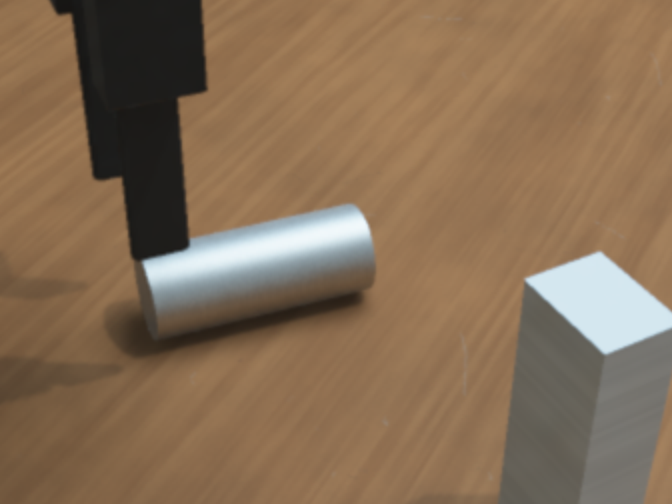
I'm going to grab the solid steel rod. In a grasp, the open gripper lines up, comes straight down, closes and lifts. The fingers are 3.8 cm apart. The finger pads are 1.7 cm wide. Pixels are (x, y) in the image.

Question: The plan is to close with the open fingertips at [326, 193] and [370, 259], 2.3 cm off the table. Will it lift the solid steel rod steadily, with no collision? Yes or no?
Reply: No
